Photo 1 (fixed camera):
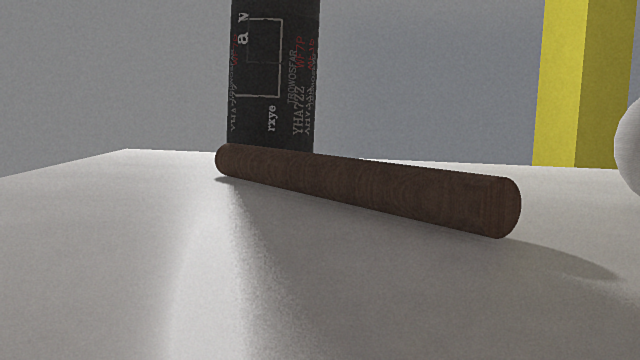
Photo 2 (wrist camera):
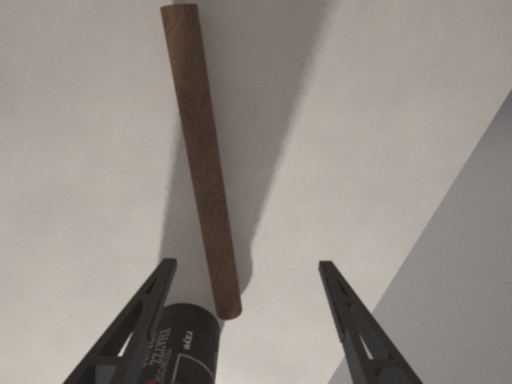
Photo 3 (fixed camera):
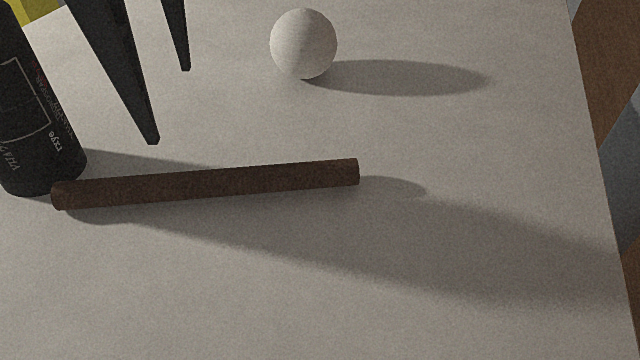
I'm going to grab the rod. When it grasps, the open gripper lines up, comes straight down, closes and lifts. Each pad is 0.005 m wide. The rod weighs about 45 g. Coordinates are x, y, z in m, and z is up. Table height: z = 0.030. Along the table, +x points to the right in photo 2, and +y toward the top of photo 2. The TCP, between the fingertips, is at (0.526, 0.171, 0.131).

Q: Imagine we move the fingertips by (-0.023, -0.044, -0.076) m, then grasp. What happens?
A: The fingers miss it, and close on air.

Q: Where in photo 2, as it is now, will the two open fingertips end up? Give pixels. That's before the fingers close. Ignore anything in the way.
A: (171, 253) and (261, 254)

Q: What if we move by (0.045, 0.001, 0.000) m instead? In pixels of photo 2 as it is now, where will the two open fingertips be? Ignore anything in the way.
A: (278, 259) and (419, 261)

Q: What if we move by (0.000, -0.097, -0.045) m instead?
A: (202, 347) and (297, 348)

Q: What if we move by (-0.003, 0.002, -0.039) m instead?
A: (186, 218) and (301, 220)

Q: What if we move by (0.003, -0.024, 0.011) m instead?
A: (183, 321) and (325, 323)
